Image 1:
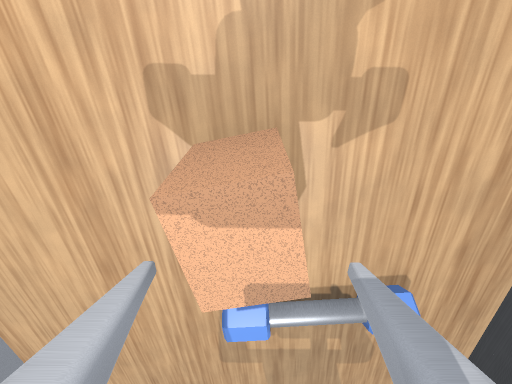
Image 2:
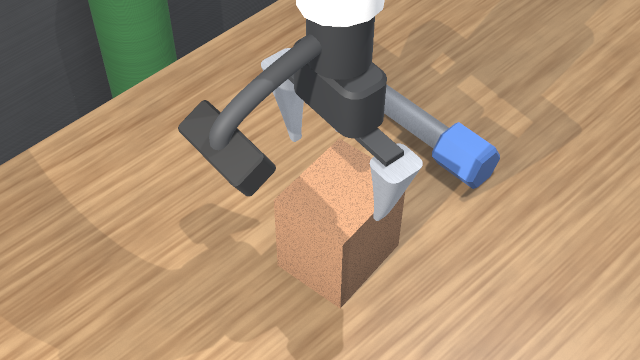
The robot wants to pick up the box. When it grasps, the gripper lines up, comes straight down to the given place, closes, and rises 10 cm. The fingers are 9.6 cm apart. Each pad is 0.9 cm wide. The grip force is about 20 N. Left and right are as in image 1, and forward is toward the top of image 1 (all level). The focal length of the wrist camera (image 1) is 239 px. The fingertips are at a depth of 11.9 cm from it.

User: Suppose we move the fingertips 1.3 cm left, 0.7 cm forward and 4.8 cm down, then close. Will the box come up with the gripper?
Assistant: Yes

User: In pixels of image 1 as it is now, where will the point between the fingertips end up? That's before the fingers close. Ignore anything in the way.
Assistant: (232, 206)

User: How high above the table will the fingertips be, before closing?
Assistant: 5.1 cm
